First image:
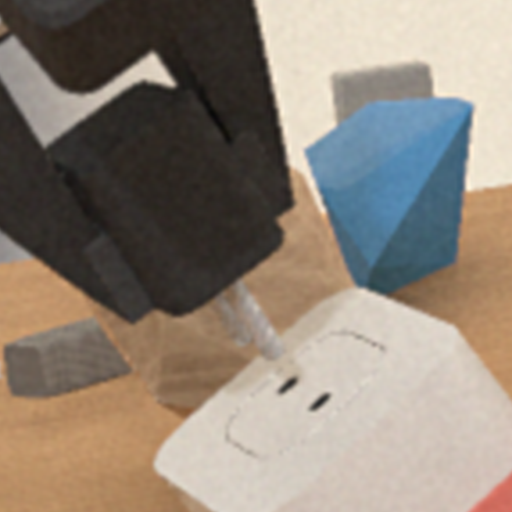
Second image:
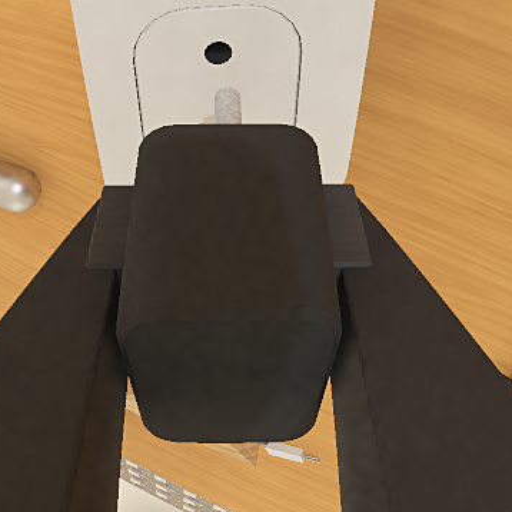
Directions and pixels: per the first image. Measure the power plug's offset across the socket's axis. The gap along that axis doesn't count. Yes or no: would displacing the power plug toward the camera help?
Yes
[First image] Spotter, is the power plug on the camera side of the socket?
No
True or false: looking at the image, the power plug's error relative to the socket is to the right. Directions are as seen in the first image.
False
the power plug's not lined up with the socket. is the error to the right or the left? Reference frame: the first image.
to the left
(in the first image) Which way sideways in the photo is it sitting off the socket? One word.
left
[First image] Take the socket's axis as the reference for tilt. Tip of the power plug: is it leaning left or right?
Left.
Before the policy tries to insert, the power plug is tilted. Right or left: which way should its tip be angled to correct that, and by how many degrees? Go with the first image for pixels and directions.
Right, 5 degrees
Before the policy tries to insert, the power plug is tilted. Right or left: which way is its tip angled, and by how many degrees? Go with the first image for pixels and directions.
Left, 5 degrees
